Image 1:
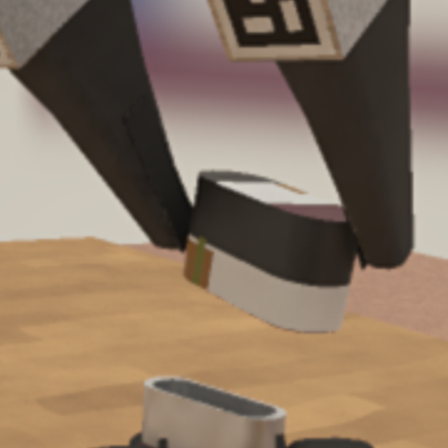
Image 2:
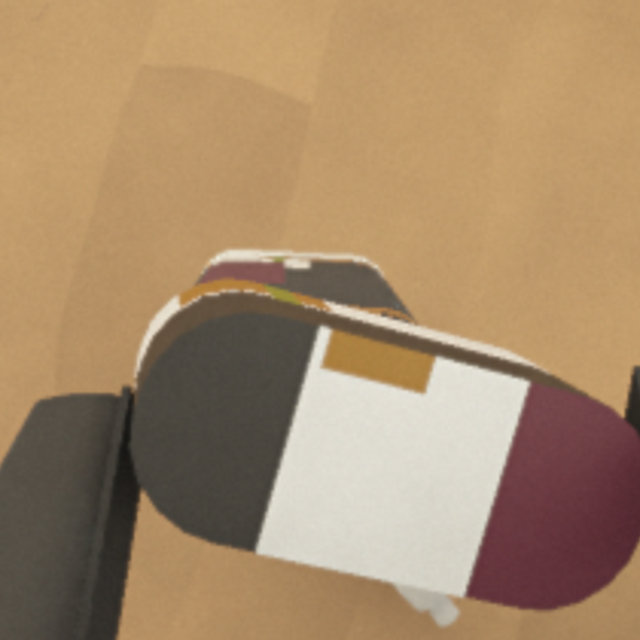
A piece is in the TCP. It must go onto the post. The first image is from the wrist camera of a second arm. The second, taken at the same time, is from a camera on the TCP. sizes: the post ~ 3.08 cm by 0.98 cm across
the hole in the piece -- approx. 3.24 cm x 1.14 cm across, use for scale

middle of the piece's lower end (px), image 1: x=259, y=299
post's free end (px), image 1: x=212, y=397
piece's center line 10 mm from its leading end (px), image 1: x=268, y=246
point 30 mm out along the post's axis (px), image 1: x=223, y=234
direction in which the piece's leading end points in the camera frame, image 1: [-0.16, 0.92, 0.35]
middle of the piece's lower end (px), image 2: x=354, y=405
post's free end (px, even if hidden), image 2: x=297, y=420
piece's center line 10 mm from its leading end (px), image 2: x=377, y=434
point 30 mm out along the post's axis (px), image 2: x=300, y=515
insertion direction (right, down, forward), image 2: [-0.07, -0.16, 0.99]
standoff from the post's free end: 18 mm
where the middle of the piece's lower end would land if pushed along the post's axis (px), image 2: x=344, y=364
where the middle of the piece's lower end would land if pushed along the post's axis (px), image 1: x=251, y=396
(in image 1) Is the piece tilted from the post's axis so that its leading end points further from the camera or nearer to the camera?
further
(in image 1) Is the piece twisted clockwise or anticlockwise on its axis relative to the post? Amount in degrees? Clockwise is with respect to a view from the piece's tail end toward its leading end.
13° clockwise
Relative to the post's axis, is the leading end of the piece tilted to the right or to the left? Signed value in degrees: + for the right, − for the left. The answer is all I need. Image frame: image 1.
-6
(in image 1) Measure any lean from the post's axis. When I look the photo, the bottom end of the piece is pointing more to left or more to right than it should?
left
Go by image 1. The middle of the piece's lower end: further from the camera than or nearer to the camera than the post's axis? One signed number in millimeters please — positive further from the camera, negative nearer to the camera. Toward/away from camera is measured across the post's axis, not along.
2
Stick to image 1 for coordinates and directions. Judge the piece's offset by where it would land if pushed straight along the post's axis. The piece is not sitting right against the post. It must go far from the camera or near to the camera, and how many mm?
Near to the camera, by 2 mm.
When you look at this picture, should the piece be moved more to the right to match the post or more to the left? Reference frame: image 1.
left
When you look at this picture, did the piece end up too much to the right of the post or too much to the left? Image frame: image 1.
right
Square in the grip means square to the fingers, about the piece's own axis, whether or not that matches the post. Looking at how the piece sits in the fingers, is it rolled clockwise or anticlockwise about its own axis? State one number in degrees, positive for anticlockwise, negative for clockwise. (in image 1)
-19
